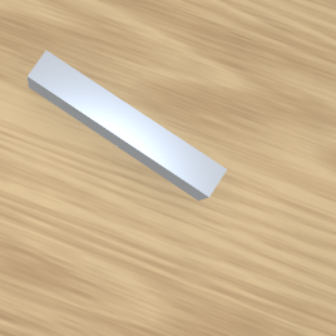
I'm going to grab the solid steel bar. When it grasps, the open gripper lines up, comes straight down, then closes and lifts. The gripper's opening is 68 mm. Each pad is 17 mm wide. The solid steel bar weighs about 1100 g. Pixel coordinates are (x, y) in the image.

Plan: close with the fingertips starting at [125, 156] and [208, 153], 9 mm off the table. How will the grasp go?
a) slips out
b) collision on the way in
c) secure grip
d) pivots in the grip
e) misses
b
